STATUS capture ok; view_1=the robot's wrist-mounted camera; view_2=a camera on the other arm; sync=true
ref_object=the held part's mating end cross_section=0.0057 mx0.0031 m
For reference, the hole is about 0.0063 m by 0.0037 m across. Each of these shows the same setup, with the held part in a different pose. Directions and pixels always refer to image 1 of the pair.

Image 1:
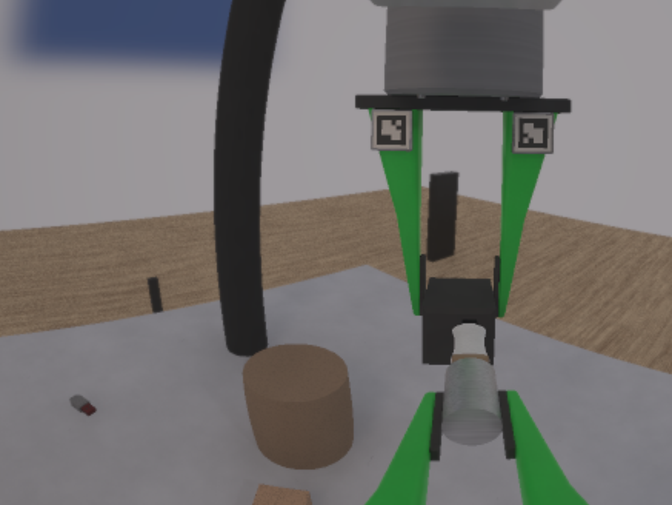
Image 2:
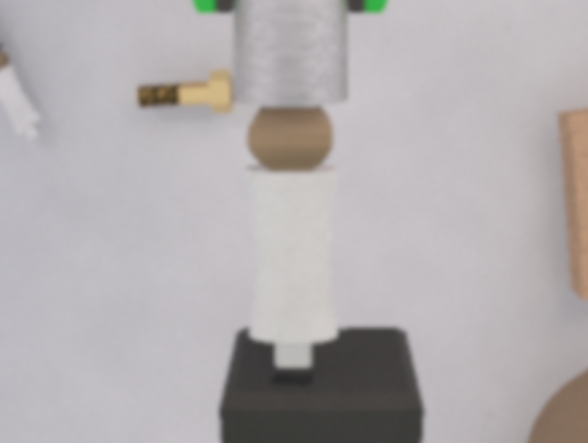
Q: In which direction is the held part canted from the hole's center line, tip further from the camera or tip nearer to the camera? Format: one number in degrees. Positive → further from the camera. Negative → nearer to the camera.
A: 0
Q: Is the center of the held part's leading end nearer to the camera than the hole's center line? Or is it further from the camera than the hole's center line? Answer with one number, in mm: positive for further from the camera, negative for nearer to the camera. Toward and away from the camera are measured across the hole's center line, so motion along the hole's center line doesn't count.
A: 0.0
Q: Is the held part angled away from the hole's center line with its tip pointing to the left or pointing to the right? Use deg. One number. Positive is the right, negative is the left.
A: 0
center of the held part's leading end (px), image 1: (469, 326)
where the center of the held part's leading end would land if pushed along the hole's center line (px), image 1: (468, 323)
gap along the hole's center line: 3.0 mm

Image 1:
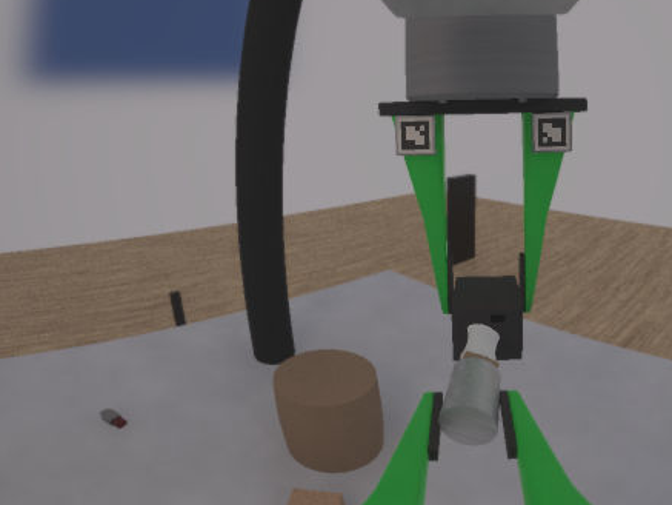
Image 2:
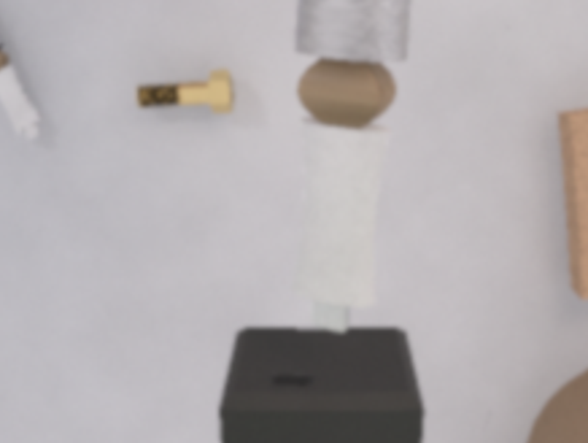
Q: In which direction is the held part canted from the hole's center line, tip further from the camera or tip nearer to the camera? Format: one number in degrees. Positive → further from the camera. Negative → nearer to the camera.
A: 1
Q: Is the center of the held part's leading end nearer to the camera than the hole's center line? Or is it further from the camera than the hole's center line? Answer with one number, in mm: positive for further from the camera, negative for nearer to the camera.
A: 0.1
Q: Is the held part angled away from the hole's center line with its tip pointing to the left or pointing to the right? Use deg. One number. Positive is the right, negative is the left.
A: 4
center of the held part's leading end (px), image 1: (484, 328)
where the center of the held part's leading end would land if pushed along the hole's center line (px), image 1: (484, 320)
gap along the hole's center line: 9.5 mm
